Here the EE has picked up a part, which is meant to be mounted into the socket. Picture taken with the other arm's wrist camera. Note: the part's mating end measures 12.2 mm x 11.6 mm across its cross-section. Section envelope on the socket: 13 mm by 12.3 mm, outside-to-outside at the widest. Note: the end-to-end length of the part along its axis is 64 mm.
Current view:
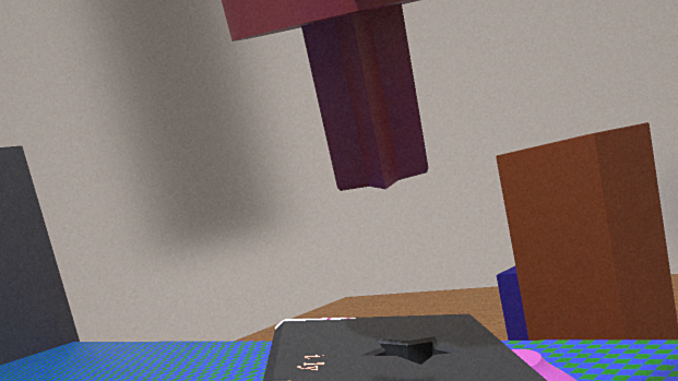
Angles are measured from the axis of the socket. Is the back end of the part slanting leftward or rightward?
It slants leftward.

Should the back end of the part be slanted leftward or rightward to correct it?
It should be slanted rightward.

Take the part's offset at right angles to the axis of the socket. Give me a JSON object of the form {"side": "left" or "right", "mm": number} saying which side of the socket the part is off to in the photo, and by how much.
{"side": "left", "mm": 3.9}

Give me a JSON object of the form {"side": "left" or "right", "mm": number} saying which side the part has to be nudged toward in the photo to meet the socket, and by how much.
{"side": "right", "mm": 3.9}

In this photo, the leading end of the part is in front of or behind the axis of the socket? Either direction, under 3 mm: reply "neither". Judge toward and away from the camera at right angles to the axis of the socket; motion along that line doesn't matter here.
neither

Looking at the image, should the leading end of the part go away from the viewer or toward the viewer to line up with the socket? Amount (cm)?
away, 0.12 cm

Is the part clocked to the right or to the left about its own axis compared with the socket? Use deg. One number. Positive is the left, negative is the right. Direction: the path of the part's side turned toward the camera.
4

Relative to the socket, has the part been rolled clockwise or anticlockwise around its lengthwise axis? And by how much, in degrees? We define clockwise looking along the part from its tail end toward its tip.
clockwise, 4°

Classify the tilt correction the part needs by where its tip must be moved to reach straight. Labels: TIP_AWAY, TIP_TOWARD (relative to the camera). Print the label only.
TIP_TOWARD

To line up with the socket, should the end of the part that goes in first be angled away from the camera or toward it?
toward

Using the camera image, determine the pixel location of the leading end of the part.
(382, 178)

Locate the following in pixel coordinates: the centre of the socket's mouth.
(411, 348)

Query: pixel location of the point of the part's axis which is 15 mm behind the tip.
(359, 61)

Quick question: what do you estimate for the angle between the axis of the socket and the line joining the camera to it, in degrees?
74°

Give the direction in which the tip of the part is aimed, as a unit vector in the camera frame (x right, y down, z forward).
[0.20, 0.90, 0.38]

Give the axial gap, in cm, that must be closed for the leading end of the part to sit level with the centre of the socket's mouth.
2.37 cm

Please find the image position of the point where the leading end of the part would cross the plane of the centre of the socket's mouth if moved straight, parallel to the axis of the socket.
(383, 350)
